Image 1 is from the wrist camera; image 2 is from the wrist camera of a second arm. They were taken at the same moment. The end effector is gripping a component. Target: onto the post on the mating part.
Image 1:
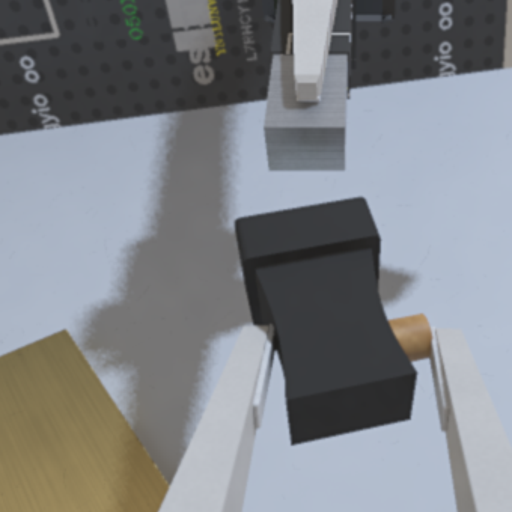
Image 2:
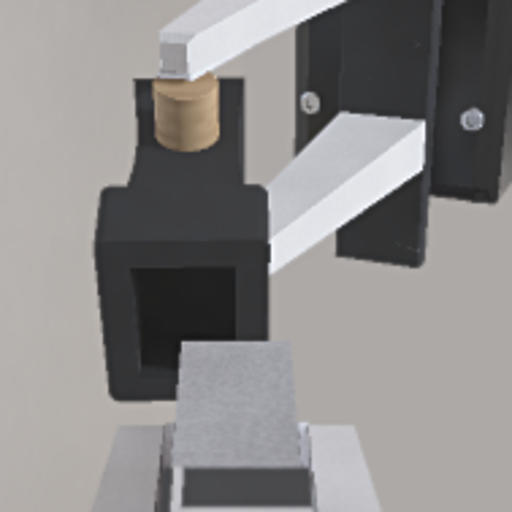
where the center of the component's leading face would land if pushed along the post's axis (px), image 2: (178, 408)
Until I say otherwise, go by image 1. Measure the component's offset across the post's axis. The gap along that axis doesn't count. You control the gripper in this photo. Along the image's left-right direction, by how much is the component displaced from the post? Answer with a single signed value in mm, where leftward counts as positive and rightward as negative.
-1.1 mm
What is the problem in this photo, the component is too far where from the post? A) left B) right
B
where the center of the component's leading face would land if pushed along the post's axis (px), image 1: (308, 172)
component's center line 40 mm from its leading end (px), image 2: (191, 163)
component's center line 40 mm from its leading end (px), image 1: (345, 389)
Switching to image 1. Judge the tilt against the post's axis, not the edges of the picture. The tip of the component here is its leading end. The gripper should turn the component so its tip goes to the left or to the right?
So the tip goes to the right.
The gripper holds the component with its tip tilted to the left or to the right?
The tip is tilted to the left.
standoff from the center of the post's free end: 23.9 mm
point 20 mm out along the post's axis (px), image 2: (236, 339)
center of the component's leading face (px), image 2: (185, 325)
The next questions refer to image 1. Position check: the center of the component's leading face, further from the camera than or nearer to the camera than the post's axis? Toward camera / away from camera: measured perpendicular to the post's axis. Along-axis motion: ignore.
further
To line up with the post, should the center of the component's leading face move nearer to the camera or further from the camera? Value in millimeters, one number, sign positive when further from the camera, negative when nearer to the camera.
-6.9
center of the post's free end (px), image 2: (236, 410)
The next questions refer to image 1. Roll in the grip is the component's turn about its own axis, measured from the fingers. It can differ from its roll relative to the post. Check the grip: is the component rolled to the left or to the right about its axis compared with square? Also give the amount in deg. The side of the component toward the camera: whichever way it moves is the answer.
0 deg
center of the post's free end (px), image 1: (305, 149)
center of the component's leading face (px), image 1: (302, 243)
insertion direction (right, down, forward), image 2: [0.00, 0.50, -0.87]
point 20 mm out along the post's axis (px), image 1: (300, 208)
